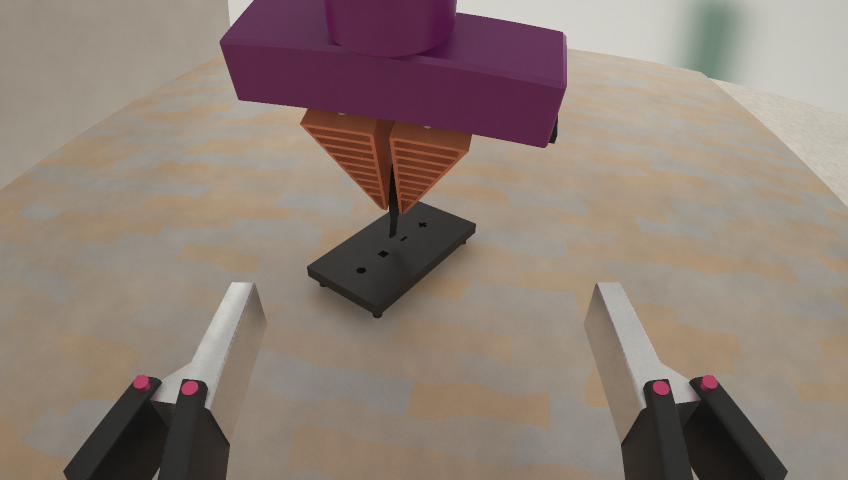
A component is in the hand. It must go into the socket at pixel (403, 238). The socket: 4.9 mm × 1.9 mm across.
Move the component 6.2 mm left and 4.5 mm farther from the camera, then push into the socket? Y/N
No. That move goes the wrong way. Tilt the component's back end 5° left, pivoting on its tip. Turn it 3° clockwise, as seen from its back end. Shift the component 6.2 mm right and 4.5 mm farther from the camera. Then push it straight in.
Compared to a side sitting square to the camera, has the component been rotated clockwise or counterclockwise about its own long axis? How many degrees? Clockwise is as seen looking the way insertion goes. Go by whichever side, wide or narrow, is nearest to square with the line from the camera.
Hard to tell from this view: somewhere between 69° clockwise and 18° clockwise. I'd look again from closer, or from another side.
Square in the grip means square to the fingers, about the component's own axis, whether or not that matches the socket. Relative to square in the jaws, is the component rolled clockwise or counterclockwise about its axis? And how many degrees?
Can't tell exactly from this view: probably between 59° clockwise and 9° clockwise. I'd look again from closer, or from another side.
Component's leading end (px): (392, 236)
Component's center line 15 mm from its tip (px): (394, 213)
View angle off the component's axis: 54°
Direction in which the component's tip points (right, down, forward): [-0.11, 0.80, 0.58]
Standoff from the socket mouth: 5.0 mm
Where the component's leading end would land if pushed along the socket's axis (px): (392, 243)
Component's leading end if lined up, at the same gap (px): (403, 231)
